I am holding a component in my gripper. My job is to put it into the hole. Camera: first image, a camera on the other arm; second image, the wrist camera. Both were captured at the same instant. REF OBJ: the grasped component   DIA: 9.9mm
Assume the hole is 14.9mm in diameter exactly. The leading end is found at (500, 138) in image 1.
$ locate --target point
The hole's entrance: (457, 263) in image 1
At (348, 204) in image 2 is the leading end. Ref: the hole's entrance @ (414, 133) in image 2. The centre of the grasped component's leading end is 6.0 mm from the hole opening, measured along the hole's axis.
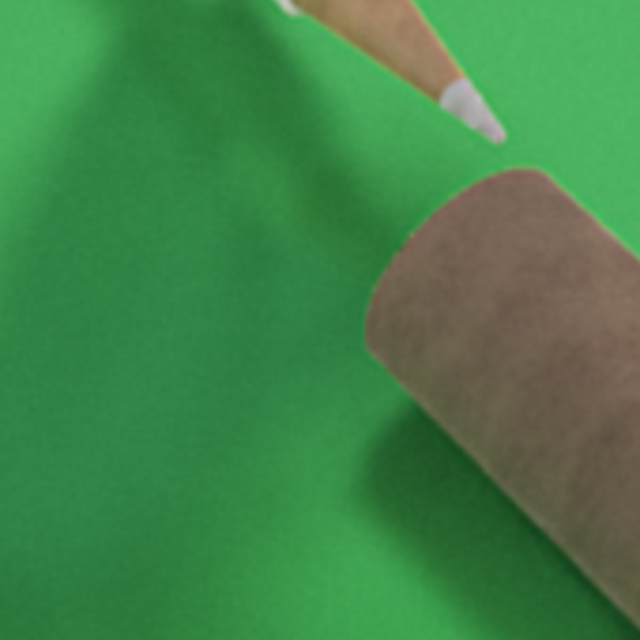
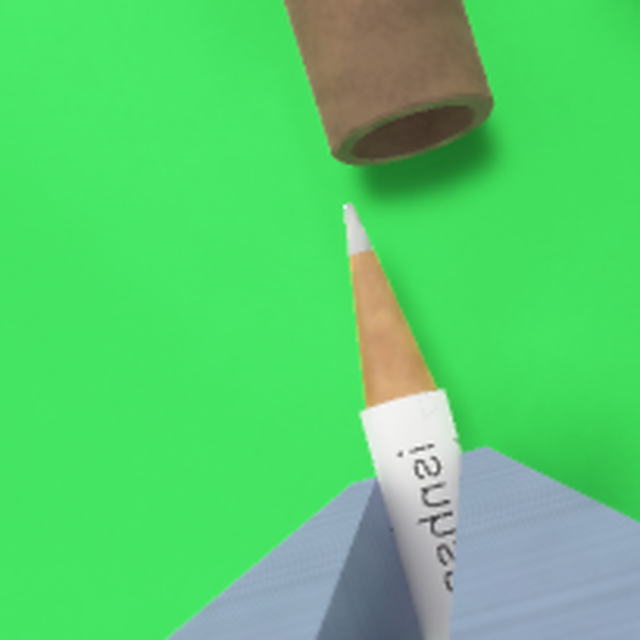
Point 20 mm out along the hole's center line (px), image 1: (297, 109)
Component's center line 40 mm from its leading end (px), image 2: (442, 547)
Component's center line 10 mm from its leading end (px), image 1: (422, 61)
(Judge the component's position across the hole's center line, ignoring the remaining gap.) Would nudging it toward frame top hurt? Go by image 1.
Yes
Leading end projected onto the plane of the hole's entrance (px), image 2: (332, 153)
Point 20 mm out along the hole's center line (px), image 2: (466, 301)
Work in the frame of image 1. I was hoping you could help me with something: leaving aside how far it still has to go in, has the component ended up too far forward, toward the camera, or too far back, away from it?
back
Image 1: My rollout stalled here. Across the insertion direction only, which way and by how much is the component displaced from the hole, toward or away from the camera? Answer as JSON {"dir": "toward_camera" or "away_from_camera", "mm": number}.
{"dir": "away_from_camera", "mm": 2.6}
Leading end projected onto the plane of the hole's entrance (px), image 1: (551, 184)
